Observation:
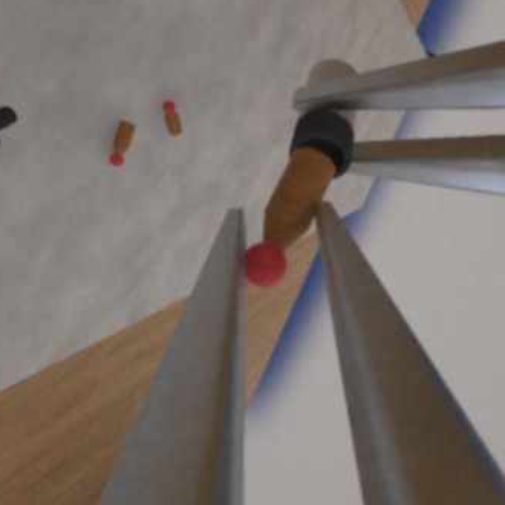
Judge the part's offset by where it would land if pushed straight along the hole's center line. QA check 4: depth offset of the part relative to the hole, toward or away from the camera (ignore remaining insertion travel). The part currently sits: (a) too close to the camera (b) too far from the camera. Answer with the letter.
a

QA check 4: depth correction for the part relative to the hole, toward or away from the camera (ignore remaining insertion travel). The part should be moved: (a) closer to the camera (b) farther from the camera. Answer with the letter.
b

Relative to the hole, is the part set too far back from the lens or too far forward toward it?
Too far forward toward the lens, 18.1 mm.

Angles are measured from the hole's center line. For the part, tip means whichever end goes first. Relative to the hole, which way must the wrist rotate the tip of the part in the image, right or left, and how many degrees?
Left, 13 degrees

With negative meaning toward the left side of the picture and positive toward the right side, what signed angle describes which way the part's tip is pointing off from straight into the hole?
+13°

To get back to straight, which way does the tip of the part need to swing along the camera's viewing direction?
Away from the camera

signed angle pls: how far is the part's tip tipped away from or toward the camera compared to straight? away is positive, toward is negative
-17°

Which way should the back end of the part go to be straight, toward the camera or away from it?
Toward the camera, by 17°.
